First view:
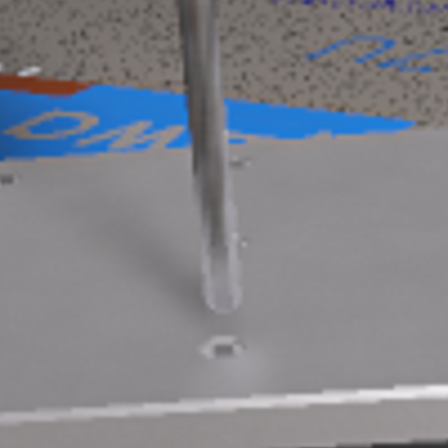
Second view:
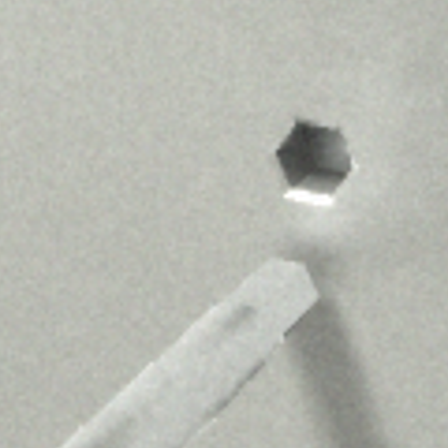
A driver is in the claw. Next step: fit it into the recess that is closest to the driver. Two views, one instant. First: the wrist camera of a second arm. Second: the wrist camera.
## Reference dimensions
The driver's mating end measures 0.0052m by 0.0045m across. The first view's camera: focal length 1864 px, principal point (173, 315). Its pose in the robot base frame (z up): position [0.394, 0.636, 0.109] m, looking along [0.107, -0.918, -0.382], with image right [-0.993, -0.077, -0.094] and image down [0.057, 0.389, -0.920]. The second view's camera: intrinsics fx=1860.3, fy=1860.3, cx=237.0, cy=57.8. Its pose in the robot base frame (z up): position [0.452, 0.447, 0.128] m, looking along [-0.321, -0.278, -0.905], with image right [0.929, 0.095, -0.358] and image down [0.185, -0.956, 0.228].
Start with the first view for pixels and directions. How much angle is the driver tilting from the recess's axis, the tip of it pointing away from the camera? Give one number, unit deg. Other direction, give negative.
+1

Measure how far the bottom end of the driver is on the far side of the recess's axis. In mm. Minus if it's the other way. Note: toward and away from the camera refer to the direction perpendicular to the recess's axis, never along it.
+8.9

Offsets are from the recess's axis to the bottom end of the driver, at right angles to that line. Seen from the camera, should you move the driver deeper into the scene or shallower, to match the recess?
Shallower

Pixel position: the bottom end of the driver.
(224, 305)

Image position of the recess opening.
(221, 347)

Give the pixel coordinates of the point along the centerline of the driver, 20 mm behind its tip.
(211, 170)

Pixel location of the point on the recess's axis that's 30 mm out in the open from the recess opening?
(202, 137)

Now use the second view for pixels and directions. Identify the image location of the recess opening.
(311, 161)

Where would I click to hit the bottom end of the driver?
(286, 288)

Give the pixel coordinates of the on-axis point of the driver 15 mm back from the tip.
(208, 365)

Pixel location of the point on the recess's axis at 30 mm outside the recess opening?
(142, 308)

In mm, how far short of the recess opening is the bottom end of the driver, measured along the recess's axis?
2.5 mm

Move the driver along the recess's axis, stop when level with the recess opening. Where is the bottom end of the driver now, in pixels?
(297, 276)

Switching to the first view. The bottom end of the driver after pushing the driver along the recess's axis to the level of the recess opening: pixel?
(225, 321)

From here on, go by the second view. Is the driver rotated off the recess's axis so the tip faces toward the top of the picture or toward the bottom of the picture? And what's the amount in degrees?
1° down
